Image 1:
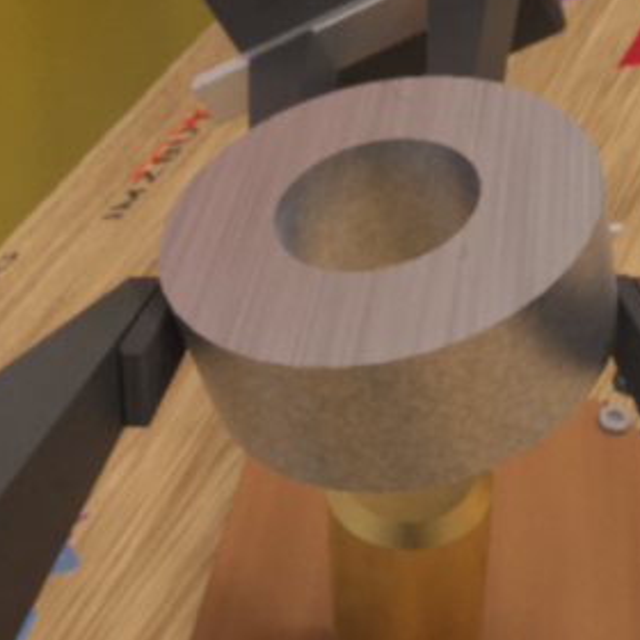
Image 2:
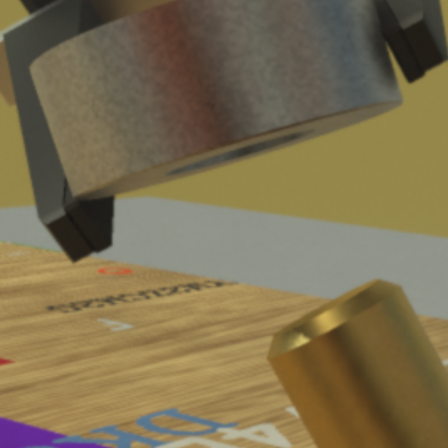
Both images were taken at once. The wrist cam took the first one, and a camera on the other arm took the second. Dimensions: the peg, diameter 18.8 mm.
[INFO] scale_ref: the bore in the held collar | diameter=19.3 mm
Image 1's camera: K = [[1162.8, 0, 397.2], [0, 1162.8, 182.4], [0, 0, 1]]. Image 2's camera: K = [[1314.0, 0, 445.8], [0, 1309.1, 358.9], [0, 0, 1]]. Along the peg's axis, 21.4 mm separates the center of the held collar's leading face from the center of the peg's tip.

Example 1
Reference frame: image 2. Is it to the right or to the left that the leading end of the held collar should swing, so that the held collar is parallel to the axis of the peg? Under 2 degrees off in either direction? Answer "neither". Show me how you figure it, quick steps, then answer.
Leading end at (241, 152)
10 mm back along its center line: (215, 72)
If it were straight, that would be at (200, 78)
The difference has a component of 16.3 px to the right
At about 8.33 px/mm, that's 16.3 / 8.33 = 2.0 mm
Its back end leans asin(2.0 / 10) = 12° that way, so its leading end points to the left
Answer: Right
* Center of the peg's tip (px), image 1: (409, 466)
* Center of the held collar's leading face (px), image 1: (409, 324)
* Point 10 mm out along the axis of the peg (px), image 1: (409, 403)
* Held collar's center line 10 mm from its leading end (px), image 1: (388, 248)
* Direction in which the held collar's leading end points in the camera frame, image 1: [0.20, 0.79, 0.59]
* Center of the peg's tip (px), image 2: (325, 307)
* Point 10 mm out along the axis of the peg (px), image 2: (286, 235)
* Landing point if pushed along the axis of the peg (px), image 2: (327, 306)
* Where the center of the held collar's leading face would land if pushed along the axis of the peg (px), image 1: (408, 467)
